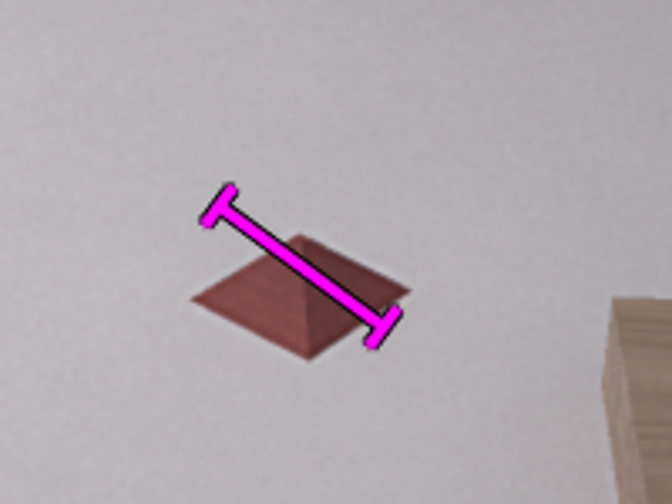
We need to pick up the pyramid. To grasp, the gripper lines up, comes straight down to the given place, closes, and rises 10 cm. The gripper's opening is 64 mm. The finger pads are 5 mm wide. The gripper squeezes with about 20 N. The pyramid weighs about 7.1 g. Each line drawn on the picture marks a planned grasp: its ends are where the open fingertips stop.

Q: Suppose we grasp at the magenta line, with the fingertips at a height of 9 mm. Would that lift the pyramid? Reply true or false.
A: false
